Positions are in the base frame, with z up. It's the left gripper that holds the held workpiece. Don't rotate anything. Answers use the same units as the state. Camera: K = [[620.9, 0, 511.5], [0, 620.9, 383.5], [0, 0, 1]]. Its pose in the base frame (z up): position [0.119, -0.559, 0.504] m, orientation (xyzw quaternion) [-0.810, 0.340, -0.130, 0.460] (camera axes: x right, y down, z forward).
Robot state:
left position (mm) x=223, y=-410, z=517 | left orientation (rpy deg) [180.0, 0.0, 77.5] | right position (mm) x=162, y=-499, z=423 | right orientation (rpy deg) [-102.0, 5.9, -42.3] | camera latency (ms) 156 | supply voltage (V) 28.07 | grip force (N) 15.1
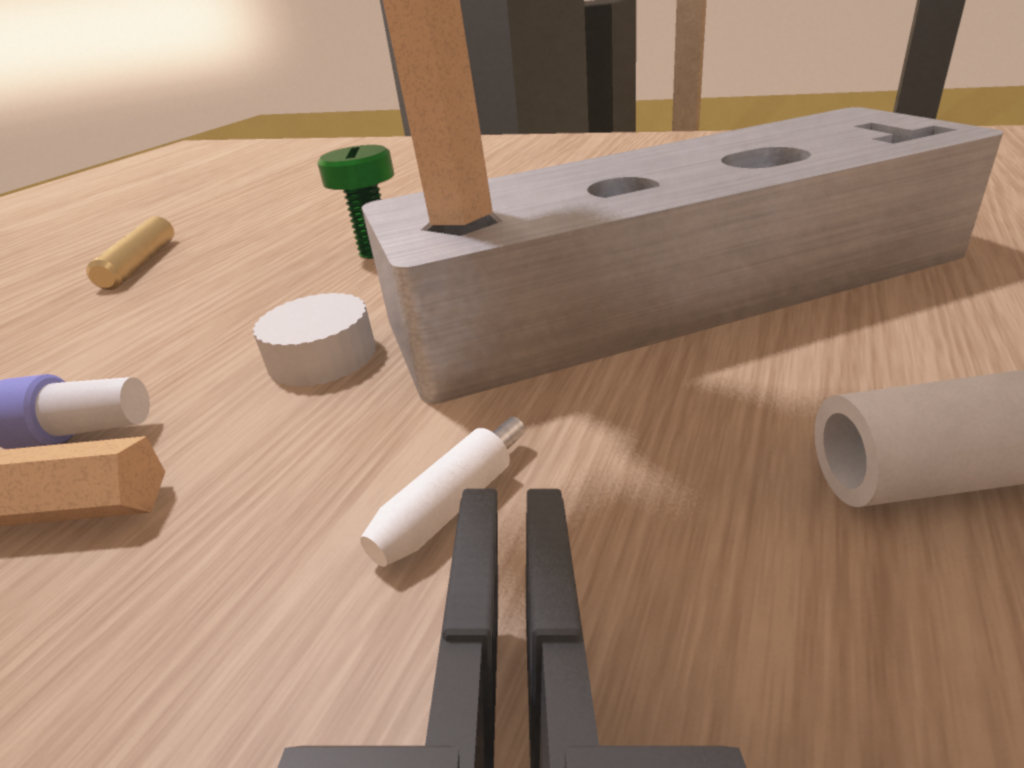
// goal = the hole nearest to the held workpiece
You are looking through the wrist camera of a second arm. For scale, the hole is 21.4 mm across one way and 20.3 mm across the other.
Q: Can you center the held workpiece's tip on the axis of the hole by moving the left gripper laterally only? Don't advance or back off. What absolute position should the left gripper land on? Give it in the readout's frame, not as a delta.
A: x=222, y=-412, z=517
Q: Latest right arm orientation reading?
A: [-102.0, 5.9, -42.3]
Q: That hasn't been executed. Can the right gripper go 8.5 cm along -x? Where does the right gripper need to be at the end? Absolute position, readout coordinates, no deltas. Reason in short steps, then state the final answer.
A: Now at x=162, y=-499, z=423
Move by x=-85, y=0, z=0
x: 162 - 85 = 77
y: -499 + 0 = -499
z: 423 + 0 = 423
Answer: x=77, y=-499, z=423
